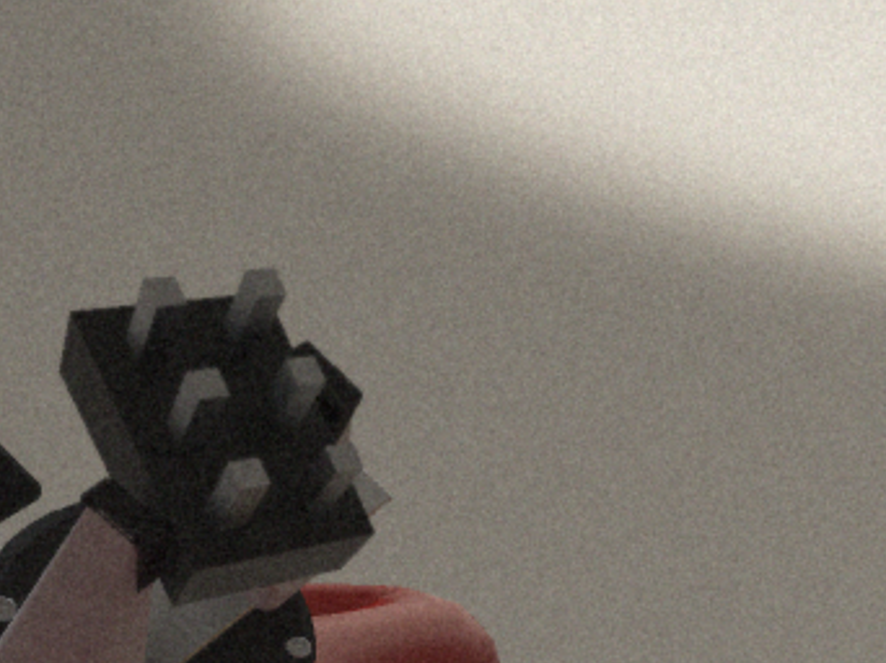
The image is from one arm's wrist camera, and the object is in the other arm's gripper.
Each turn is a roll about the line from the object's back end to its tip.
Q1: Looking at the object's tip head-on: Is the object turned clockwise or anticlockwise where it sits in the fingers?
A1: Clockwise
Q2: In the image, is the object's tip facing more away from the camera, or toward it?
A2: Toward
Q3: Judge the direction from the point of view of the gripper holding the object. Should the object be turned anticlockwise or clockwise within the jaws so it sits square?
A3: Clockwise
